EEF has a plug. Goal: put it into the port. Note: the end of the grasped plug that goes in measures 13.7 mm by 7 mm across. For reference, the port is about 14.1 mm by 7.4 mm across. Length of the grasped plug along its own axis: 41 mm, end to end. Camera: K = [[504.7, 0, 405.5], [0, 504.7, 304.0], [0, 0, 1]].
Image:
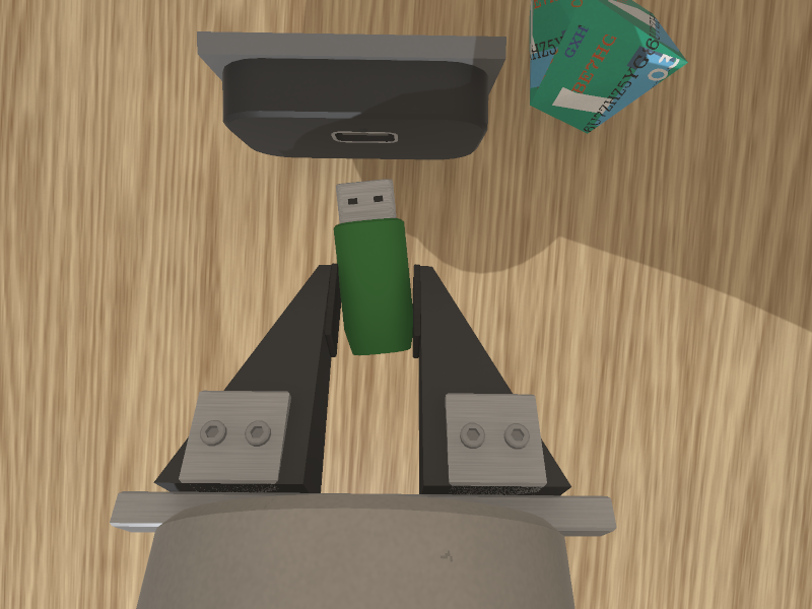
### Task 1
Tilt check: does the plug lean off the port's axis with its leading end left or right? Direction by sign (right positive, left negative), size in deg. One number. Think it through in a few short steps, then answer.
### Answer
Leading end at [364, 183]
30 mm back along its center line: [377, 307]
If it were straight, that would be at [363, 307]
The difference has a component of 13.7 px right
At about 4.1 px/mm, that's 13.7 / 4.1 = 3.3 mm
Its back end leans asin(3.3 / 30) = 6° that way, so its leading end points left
=> -6
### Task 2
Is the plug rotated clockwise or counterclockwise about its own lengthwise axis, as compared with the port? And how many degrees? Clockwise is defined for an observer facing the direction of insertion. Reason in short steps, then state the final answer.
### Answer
Across its leading end, its midline runs from [336, 186] to [392, 181]
Matched to the port, that would run from [336, 186] to [392, 181]
So it's rolled about 0°
=> 0°
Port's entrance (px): [365, 137]
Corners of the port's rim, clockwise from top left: [333, 132], [394, 133], [394, 141], [337, 141]
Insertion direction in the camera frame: [0.01, -1.00, -0.05]
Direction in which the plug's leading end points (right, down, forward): [-0.10, -0.99, -0.04]
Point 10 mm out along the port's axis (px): [364, 179]
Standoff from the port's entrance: 11.1 mm
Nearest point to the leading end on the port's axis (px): [364, 183]
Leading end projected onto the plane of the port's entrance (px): [365, 137]
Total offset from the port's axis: 0.0 mm
